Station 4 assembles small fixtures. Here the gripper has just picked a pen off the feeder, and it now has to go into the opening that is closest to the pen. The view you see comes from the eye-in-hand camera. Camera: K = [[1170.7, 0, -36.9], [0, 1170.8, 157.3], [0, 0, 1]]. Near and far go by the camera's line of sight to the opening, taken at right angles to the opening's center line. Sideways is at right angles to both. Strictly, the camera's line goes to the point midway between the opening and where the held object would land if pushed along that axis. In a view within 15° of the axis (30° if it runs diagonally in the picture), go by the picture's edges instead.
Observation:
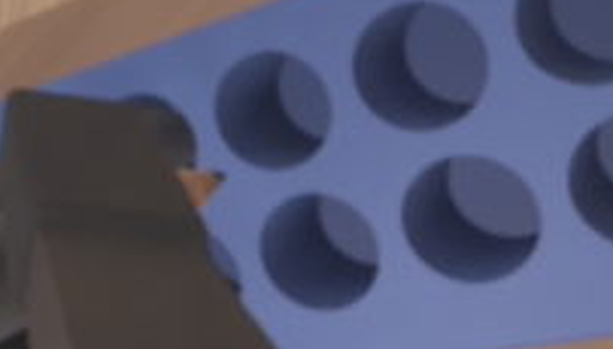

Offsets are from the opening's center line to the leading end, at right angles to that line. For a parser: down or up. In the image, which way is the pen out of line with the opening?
down
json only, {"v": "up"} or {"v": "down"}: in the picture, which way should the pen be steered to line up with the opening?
{"v": "up"}
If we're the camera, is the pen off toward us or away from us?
away from us
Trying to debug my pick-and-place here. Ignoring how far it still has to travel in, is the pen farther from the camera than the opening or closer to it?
Farther
